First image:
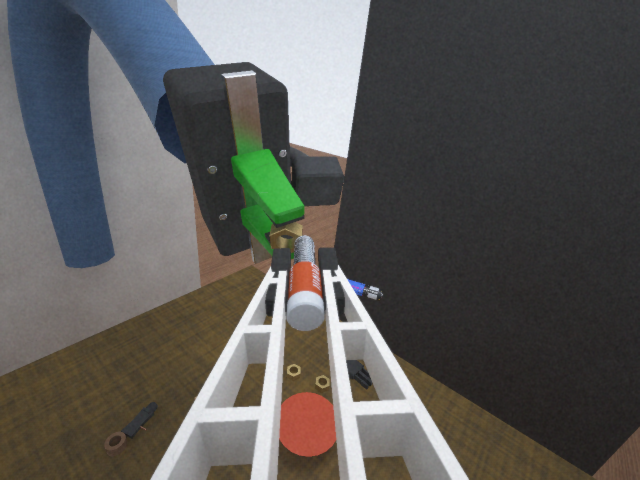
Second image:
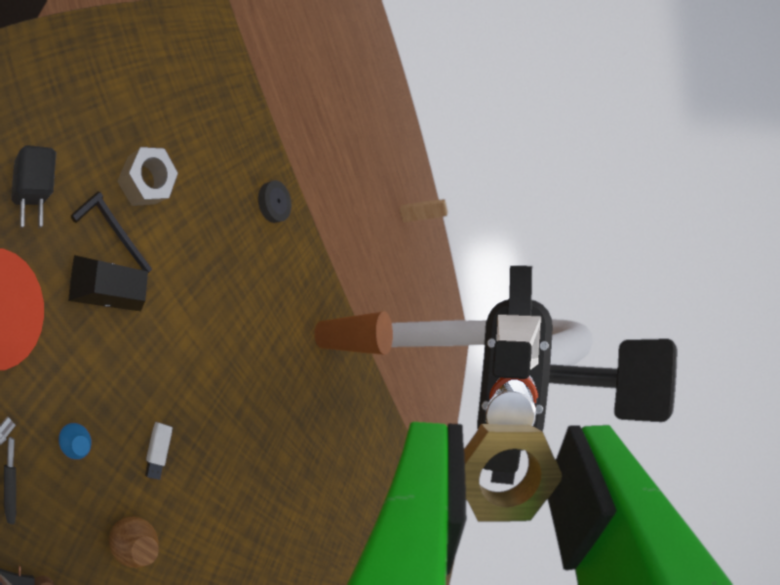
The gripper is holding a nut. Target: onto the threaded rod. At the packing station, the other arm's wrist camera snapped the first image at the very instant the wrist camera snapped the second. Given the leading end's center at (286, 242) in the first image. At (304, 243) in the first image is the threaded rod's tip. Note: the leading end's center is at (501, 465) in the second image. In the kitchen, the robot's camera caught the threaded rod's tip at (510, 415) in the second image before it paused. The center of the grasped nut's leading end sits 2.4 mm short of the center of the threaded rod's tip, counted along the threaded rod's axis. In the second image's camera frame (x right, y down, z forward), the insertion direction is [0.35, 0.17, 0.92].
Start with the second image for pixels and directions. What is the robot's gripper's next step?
Swing the nut's tail end 15 deg left, pivoting on its leading end. Move the nut 1.4 mm right and 9.2 mm up in the image. Then push it straight on.
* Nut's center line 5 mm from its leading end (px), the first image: (286, 236)
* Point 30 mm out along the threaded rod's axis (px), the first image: (303, 218)
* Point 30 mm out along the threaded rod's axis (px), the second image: (501, 460)
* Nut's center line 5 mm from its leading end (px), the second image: (506, 472)
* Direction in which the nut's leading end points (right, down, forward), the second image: [0.10, 0.21, 0.97]
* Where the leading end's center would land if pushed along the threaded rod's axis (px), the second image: (501, 462)
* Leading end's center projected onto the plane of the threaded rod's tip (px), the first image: (285, 244)
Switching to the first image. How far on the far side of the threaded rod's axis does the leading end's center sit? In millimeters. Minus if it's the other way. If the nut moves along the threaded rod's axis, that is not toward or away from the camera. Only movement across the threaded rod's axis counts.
1.1
